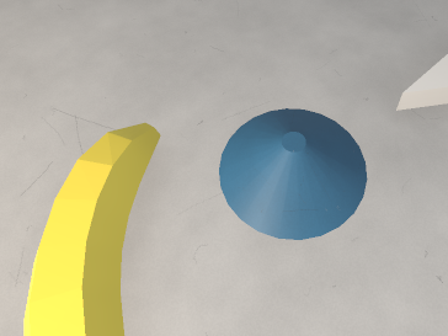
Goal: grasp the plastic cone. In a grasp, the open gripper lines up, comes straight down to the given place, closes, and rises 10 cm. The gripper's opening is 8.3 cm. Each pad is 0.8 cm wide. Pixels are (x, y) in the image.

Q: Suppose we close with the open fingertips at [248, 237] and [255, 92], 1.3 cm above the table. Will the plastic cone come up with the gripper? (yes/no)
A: no
